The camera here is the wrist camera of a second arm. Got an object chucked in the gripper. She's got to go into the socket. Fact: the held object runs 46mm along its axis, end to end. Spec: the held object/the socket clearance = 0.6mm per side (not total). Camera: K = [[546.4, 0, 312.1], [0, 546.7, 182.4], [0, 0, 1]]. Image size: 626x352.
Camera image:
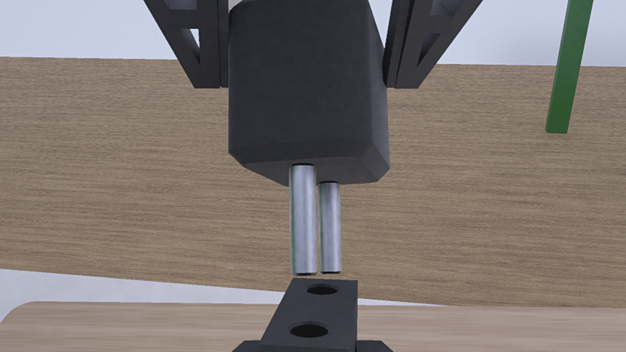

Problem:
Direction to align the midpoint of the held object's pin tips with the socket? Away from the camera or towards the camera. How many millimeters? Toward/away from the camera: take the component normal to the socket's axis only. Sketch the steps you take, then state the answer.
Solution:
Tip at (318, 274), socket at (316, 307)
Gap along the axis ≈ 4.3 mm
Pushed straight in, it lands at (318, 299)
Its miss has a component of 8.0 px away from the camera
Scale that way ≈ 2.01 px/mm
Offset = 8.0 / 2.01 = 4.0 mm
Answer: Towards, 4.0 mm

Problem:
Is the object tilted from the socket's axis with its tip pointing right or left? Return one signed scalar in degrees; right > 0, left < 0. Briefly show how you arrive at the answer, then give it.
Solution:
Tip at (318, 274)
30 mm back along its center line: (315, 106)
If it were straight, that would be at (320, 98)
The difference has a component of 5.2 px left
At about 5.78 px/mm, that's 5.2 / 5.78 = 0.9 mm
Its rear end leans asin(0.9 / 30) = 2° that way, so its tip points right
Answer: 2

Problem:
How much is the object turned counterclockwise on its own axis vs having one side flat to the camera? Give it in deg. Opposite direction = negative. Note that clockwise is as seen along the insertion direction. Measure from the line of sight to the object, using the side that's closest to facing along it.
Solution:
-14

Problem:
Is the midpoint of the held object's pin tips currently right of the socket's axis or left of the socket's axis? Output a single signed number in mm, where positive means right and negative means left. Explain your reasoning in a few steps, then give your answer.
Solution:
Tip at (318, 274), socket at (316, 307)
Gap along the axis ≈ 4.3 mm
Pushed straight in, it lands at (318, 299)
Its miss has a component of 2.2 px right
Scale that way ≈ 5.9 px/mm
Offset = 2.2 / 5.9 = 0.4 mm
Answer: 0.4

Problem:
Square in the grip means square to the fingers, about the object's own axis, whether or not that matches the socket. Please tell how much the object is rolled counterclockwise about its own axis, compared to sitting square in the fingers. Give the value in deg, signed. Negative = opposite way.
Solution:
-23

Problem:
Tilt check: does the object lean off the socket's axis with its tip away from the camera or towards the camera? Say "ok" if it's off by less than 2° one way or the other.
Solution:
Towards

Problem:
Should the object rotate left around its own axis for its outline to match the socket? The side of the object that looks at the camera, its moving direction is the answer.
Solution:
No

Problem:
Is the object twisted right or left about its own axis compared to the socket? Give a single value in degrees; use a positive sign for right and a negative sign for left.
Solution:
-8

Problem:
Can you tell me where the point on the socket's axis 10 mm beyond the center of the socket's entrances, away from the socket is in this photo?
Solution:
(316, 248)

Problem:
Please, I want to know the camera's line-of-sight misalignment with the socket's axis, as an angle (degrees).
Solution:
70°

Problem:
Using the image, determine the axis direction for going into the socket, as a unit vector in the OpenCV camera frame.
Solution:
[-0.01, 0.99, 0.12]

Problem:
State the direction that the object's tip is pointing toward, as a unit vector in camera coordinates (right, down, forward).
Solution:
[0.02, 0.99, -0.15]
